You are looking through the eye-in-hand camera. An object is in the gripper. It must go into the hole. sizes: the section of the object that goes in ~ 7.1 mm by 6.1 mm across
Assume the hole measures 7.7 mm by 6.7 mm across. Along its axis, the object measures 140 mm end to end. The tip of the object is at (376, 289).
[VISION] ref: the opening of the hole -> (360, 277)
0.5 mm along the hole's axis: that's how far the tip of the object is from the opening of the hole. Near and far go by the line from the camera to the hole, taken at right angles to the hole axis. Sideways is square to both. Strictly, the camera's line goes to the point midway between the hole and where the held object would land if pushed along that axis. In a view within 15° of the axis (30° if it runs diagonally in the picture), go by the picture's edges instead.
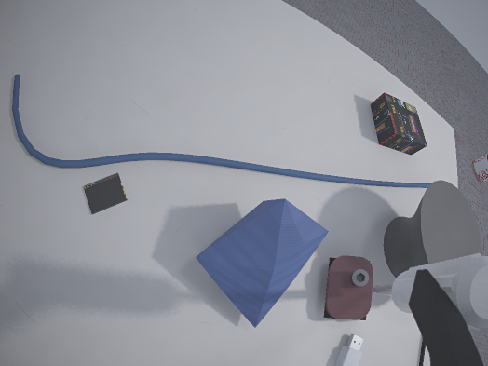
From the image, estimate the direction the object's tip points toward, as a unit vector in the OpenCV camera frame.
[0.07, 0.29, 0.95]
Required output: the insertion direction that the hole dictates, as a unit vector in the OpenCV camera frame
[0.04, 0.40, 0.92]
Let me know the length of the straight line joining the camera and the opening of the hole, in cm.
21.8 cm
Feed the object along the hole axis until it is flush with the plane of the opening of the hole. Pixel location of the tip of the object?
(376, 289)
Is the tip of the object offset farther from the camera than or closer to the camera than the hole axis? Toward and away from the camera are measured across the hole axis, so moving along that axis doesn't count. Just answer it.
Farther
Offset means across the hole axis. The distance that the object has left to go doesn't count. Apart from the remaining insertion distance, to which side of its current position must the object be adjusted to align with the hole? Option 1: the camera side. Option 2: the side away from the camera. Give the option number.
1
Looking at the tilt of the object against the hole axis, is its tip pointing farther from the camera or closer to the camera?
Farther
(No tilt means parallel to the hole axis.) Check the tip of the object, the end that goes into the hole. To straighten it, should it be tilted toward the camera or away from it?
Toward the camera
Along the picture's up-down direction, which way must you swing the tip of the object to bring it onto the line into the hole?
Downward
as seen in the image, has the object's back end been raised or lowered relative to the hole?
it's been lowered.
